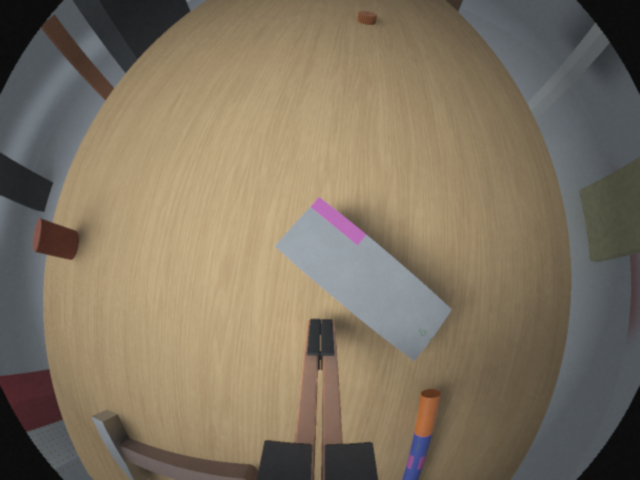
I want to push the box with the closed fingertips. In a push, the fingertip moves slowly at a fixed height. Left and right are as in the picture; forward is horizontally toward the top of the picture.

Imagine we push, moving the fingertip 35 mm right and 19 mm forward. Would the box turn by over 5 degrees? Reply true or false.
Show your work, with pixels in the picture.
The push goes from (321, 326) to (372, 298).
In the picture, it goes mostly right.
The center of mass is at (364, 282).
The push's line passes below the center of mass.
Pushing right, below the center of mass, turns it counterclockwise.
Answer: true
